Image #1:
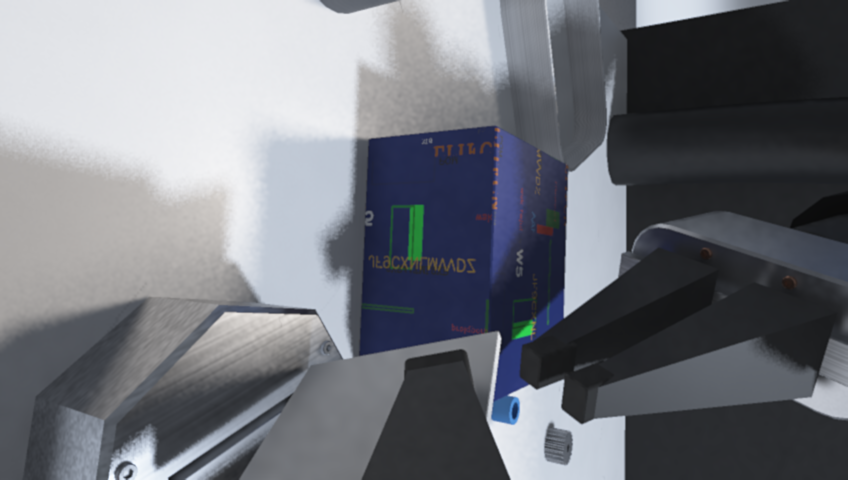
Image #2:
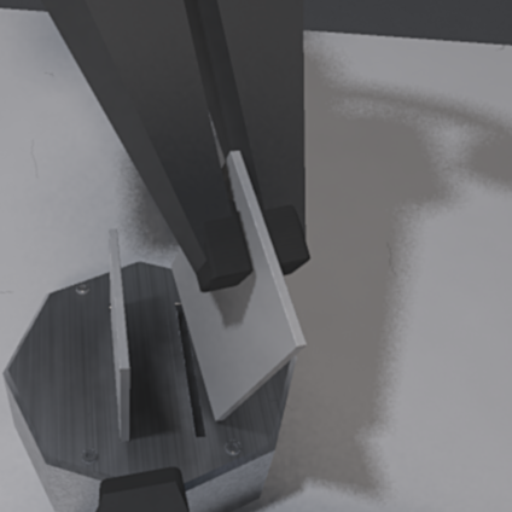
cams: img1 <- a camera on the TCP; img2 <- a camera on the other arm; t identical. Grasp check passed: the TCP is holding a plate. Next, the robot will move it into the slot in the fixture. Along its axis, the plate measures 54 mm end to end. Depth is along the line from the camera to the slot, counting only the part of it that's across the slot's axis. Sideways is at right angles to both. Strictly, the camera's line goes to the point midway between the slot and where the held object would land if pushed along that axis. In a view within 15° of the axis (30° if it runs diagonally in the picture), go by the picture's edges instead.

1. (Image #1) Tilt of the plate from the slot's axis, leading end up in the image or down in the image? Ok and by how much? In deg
down, 19 degrees
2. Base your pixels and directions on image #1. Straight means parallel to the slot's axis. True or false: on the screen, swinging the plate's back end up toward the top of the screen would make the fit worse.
True
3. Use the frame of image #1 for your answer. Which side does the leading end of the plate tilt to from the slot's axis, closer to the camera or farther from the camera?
closer
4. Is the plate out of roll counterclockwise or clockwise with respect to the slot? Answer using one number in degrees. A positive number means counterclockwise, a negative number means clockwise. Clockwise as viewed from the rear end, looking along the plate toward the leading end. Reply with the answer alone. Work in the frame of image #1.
11
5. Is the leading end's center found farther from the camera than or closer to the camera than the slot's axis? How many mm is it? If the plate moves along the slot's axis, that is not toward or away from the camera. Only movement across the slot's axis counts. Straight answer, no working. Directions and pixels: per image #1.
closer, 3 mm
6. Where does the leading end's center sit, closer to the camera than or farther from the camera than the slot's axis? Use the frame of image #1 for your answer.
closer
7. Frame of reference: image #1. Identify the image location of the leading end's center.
(273, 430)
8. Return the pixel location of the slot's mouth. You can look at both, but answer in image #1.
(255, 424)
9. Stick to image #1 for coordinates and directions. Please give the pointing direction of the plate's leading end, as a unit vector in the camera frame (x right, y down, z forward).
[-0.92, 0.23, 0.31]
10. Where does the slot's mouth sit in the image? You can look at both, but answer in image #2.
(189, 365)
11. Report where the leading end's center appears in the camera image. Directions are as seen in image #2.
(195, 340)
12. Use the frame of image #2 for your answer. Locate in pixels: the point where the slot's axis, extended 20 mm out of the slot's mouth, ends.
(194, 320)
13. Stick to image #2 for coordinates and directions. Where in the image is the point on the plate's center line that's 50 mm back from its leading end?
(259, 253)
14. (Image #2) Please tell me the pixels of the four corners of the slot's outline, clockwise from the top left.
(175, 303), (183, 303), (205, 436), (195, 436)
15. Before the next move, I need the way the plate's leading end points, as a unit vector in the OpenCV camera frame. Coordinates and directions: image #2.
[-0.20, 0.38, 0.90]
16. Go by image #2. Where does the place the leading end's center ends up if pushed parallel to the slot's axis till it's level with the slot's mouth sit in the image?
(193, 359)
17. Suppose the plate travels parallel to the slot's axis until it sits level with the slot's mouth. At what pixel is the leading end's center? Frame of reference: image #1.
(248, 423)
